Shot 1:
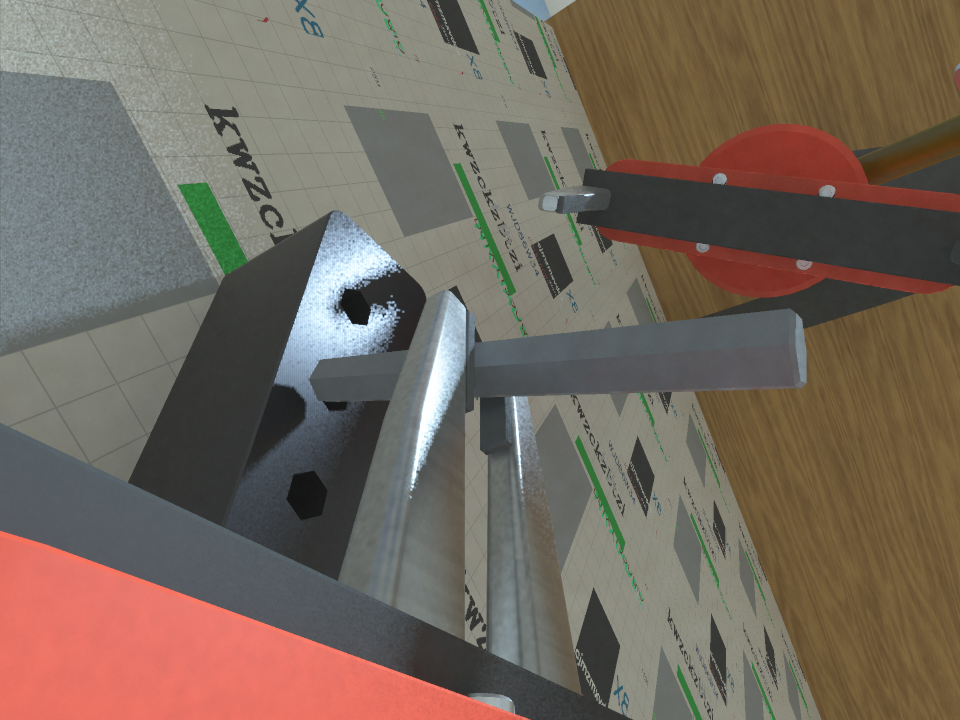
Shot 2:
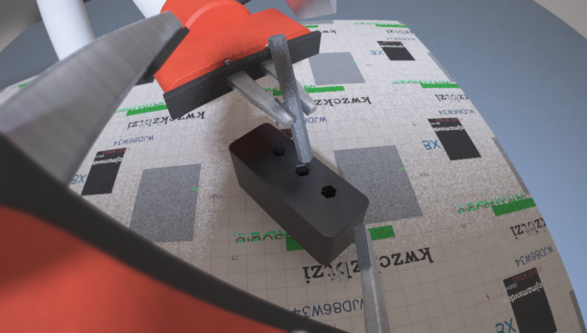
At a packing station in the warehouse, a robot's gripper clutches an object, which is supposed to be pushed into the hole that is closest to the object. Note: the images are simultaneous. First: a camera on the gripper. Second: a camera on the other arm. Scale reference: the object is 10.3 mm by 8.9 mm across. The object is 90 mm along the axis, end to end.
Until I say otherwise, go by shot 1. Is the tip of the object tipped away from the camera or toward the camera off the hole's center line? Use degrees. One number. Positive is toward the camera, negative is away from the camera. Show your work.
If it were straight, the object would be seen about 46° from end-on
It's seen about 37° from end-on
Its rear end leans 46 - 37 = 9° toward the camera, so its tip points away from the camera
Answer: -9
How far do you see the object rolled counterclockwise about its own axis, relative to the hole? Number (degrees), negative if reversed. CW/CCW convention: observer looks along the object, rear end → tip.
-5
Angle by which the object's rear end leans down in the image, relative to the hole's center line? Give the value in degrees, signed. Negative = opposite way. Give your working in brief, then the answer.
Tip at [327, 381]
50 mm back along its center line: [516, 368]
If it were straight, that would be at [524, 305]
The difference has a component of 54.7 px down in the image
At about 5.91 px/mm, that's 54.7 / 5.91 = 9.3 mm
Its rear end leans asin(9.3 / 50) = 11° that way, so its tip points up in the image
Answer: 11
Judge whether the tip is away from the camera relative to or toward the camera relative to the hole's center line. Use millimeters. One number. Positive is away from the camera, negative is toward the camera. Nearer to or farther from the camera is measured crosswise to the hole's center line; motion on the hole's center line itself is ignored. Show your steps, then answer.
Shot 1: tip at [327, 381], hole at [334, 389]
Shot 2: tip at [306, 159], hole at [302, 170]
Let g be the gap along the axis, d the offset away from shot 1's camera, and s the offset downward in shot 1
s ≈ -2.5 mm
In shot 1 it looks -0.8 mm out along the axis: 0.72 g + 0.7 d + 0.01 s = -0.8
In shot 2 it looks 8.0 mm out along the axis: 0.63 g - 0.78 d + 0.03 s = 8.0
Solving: g = 5.0 mm, d = -6.3 mm
Answer: -6.3
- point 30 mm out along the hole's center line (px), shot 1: [435, 352]
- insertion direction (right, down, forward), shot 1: [-0.82, 0.29, 0.49]
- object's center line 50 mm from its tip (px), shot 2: [291, 97]
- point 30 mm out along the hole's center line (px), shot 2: [302, 140]
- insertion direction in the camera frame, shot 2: [0.03, 0.64, 0.77]
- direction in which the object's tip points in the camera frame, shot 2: [0.21, 0.75, 0.62]
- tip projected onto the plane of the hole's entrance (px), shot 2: [306, 163]
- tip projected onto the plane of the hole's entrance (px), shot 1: [312, 386]
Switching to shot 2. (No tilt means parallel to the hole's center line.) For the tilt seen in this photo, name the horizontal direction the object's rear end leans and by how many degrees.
Left, 10°
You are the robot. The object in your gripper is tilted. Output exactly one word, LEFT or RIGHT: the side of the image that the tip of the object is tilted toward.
RIGHT
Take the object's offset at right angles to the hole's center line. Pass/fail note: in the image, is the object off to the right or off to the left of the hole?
Off to the right
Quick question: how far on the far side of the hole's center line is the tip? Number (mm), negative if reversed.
6.2
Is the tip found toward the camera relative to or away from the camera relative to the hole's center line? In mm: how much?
away, 6.2 mm
